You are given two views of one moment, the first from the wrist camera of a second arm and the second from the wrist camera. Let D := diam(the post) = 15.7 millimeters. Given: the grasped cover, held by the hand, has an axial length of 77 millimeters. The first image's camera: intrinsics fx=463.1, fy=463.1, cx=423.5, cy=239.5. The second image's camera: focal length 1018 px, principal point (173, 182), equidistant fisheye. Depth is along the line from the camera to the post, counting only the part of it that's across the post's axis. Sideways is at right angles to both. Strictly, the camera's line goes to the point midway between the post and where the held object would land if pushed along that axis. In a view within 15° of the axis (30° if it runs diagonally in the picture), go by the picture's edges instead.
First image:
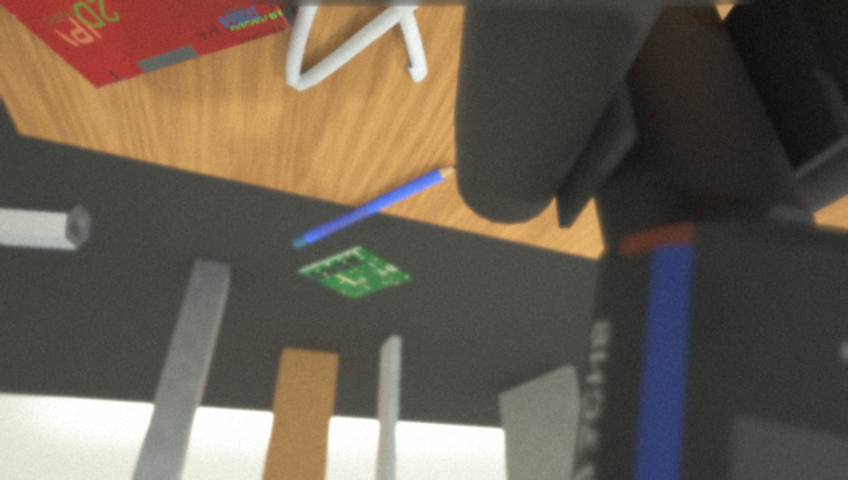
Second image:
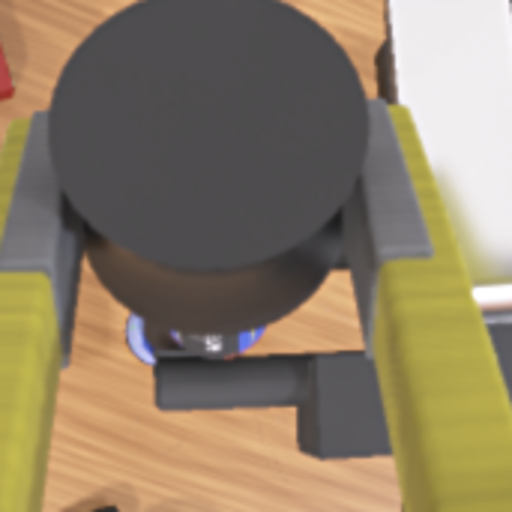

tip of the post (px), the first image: (703, 252)
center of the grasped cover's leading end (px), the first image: (739, 272)
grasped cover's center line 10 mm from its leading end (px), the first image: (735, 404)
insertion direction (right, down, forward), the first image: [-0.01, -0.88, 0.47]
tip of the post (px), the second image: (201, 308)
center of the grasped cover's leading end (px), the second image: (217, 309)
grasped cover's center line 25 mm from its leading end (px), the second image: (215, 263)
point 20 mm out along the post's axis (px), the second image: (218, 298)
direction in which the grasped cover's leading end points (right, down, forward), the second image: [0.05, 0.43, 0.90]
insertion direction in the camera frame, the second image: [-0.12, 0.21, 0.97]
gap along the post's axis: 3 mm
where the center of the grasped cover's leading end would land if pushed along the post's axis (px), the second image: (214, 310)
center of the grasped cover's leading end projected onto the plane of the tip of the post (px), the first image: (727, 238)
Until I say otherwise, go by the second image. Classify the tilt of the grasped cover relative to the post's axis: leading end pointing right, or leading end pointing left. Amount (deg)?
10.0° right
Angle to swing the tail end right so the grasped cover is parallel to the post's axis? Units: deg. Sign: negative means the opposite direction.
10.0
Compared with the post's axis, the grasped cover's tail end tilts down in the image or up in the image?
up
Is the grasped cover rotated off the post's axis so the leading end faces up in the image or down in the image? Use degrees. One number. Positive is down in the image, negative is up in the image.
13.4
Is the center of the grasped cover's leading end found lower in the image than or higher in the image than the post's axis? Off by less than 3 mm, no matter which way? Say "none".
none
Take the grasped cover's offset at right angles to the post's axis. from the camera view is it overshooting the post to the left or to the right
to the right
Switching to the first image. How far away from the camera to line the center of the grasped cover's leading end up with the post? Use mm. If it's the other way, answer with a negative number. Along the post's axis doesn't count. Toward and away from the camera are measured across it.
2
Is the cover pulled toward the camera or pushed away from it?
pulled
